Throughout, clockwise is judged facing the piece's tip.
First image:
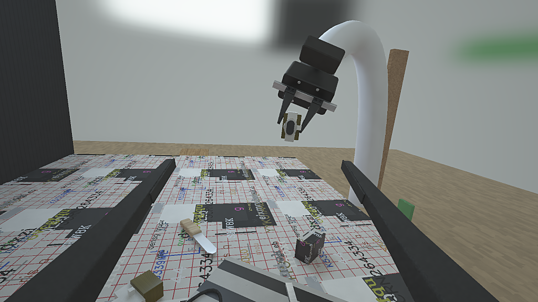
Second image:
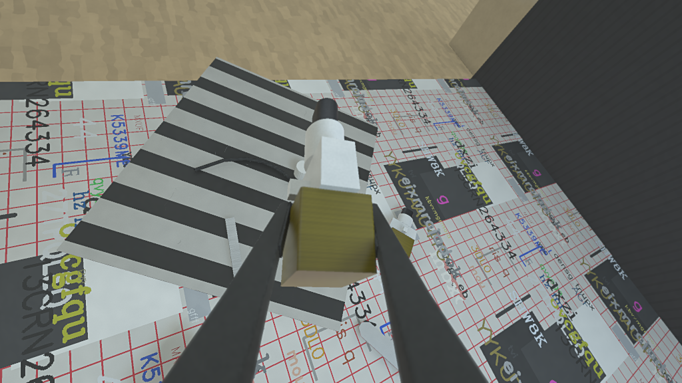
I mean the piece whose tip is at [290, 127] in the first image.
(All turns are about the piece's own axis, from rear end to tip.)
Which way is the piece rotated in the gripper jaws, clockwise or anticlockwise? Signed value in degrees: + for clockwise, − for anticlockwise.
-16
